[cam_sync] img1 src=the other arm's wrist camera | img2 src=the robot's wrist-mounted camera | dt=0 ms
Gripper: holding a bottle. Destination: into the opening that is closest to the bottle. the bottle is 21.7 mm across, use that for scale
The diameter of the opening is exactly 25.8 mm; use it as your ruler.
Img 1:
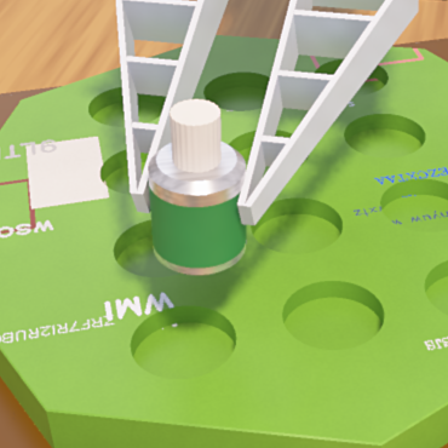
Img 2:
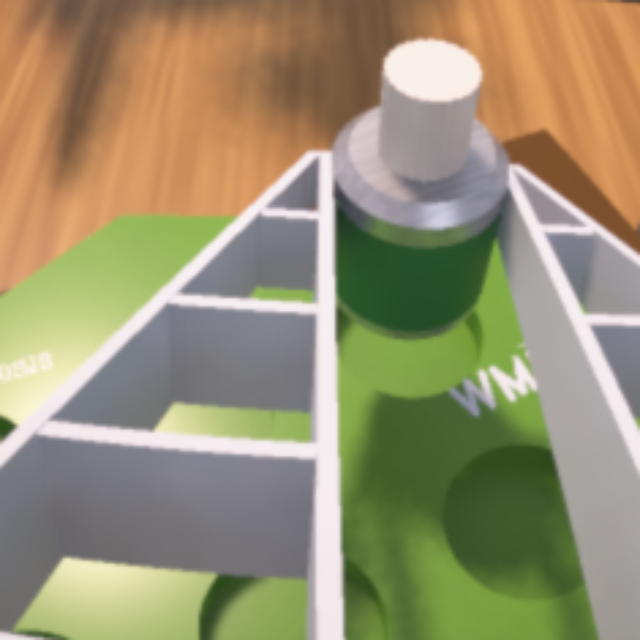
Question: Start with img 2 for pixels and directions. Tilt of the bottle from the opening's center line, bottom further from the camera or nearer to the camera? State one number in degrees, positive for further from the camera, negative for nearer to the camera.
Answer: 1

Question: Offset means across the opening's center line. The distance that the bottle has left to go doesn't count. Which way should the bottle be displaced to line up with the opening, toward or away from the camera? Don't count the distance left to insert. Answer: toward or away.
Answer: away

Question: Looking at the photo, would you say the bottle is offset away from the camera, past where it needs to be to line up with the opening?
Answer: No

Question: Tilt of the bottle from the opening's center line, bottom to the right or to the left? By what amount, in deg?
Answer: Right, 2 deg

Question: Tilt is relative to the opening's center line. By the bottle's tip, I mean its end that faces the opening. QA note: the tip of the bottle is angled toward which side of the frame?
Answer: Right

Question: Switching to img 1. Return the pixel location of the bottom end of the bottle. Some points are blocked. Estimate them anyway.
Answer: [200, 251]

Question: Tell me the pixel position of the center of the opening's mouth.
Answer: [183, 341]

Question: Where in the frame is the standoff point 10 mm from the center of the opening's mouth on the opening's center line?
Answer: [180, 310]

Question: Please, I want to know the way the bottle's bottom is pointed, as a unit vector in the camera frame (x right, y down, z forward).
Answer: [-0.05, 0.80, 0.60]

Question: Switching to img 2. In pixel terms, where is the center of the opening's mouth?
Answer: [407, 331]

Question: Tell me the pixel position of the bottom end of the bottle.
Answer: [404, 283]

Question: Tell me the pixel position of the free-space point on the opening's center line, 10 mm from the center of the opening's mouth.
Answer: [415, 295]

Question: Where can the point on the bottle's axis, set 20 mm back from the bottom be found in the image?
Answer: [417, 185]

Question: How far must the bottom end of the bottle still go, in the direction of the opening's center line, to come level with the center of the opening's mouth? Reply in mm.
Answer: 23 mm

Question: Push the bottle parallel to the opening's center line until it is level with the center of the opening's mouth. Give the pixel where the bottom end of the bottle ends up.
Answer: [388, 369]

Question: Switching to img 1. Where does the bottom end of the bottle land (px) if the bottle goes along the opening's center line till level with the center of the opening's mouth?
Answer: [206, 321]
